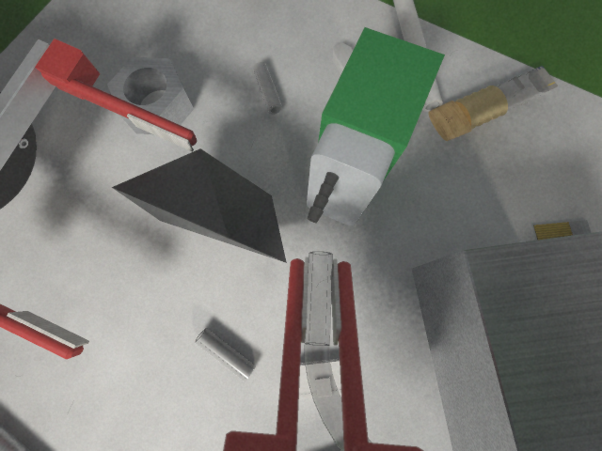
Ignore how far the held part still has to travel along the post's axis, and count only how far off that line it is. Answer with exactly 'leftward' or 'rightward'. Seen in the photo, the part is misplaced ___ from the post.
rightward

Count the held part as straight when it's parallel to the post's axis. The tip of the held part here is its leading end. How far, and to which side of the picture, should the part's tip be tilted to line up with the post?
21° to the right

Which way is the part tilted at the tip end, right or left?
Left

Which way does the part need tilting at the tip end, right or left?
Right
